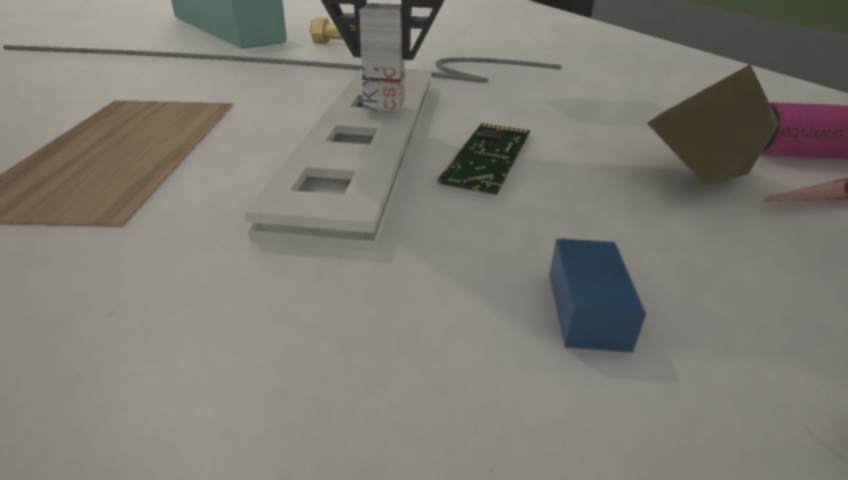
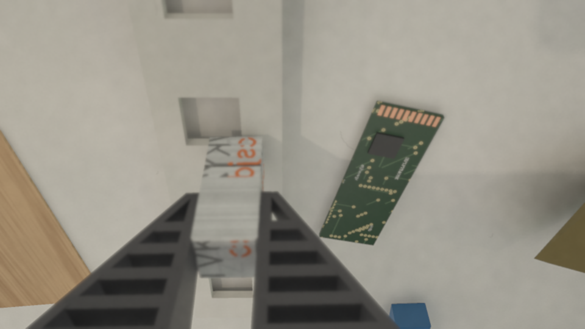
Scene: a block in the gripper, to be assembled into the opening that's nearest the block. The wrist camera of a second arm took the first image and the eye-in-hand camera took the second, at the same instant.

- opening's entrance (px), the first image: (372, 101)
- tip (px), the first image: (384, 105)
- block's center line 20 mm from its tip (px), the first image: (383, 56)
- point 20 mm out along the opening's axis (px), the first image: (371, 54)
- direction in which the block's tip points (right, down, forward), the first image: [-0.03, 0.84, 0.54]
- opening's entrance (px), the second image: (211, 122)
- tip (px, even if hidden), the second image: (238, 155)
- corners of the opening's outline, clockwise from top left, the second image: (177, 97), (239, 97), (242, 145), (186, 145)
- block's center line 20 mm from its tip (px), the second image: (233, 203)
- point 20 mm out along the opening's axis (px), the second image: (202, 168)
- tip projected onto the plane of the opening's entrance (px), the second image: (238, 151)
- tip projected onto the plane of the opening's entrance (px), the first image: (384, 110)
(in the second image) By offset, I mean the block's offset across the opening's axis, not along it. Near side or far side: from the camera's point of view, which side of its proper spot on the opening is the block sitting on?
Far side
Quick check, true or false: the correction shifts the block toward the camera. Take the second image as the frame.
True
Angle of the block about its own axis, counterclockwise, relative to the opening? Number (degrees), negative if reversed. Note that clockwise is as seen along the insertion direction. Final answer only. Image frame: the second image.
+1
